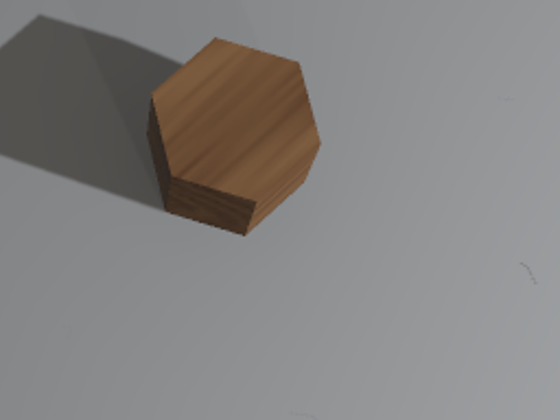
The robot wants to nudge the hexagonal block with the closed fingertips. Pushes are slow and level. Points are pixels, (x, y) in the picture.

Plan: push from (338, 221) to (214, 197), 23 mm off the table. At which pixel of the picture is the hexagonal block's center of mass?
(230, 139)

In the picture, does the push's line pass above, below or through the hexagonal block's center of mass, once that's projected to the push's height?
Below it

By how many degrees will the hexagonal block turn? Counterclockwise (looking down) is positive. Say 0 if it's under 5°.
-31
